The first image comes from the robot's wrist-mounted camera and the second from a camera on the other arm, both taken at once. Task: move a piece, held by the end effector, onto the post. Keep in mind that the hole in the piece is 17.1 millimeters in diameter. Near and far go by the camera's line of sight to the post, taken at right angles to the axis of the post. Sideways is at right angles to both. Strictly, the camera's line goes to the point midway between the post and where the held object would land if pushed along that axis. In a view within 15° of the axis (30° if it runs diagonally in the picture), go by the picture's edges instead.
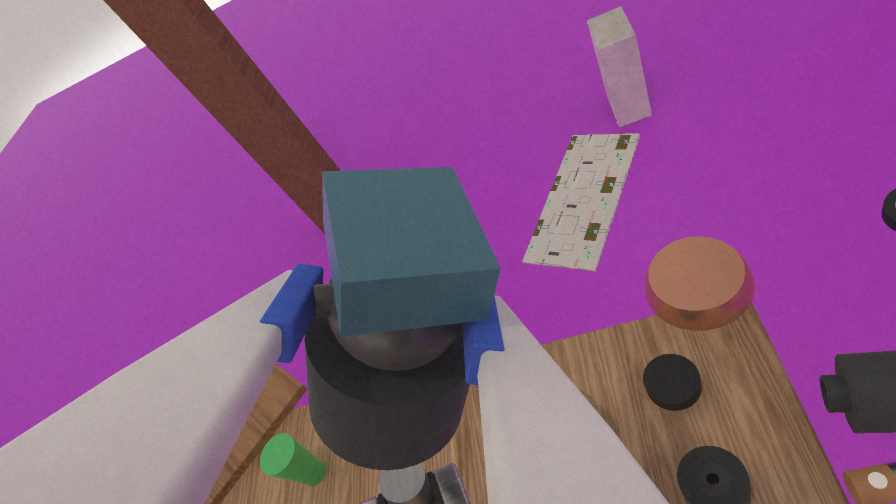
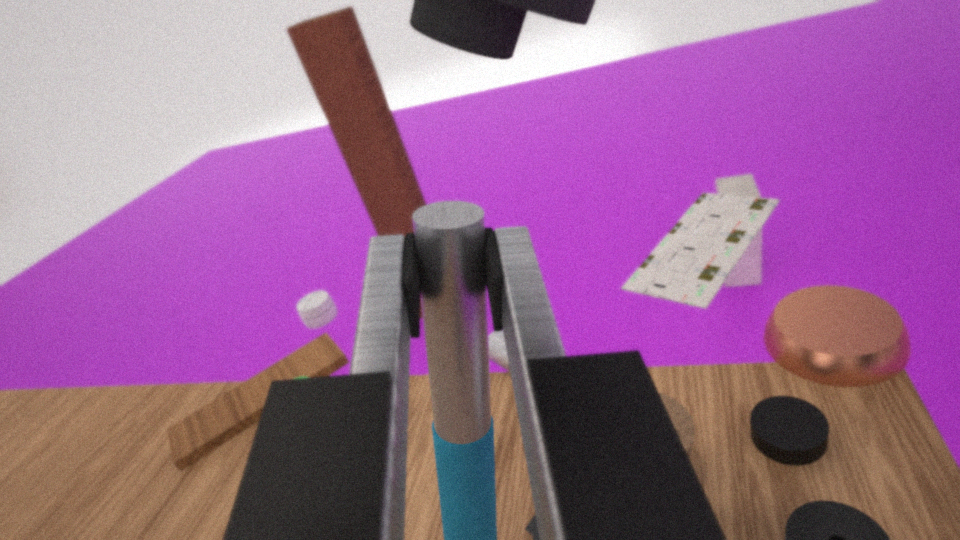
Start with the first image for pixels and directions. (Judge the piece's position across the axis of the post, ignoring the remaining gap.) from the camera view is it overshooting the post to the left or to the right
to the right

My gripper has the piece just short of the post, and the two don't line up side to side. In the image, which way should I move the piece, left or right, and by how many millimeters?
Left, 4.8 mm

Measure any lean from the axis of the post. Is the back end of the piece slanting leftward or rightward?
It slants rightward.
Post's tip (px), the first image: (401, 478)
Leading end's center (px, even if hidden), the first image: (385, 417)
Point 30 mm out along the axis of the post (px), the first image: (375, 434)
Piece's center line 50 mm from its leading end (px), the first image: (396, 300)
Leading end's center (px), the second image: (461, 40)
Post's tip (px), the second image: (448, 214)
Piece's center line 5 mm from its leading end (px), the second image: (468, 13)
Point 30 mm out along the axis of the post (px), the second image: (438, 73)
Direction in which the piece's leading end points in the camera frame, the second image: [-0.30, 0.81, 0.51]
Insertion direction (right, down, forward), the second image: [0.03, 0.87, 0.49]
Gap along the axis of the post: 35.8 mm
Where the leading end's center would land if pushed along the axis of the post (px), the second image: (469, 212)
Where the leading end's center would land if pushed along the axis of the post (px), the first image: (415, 472)
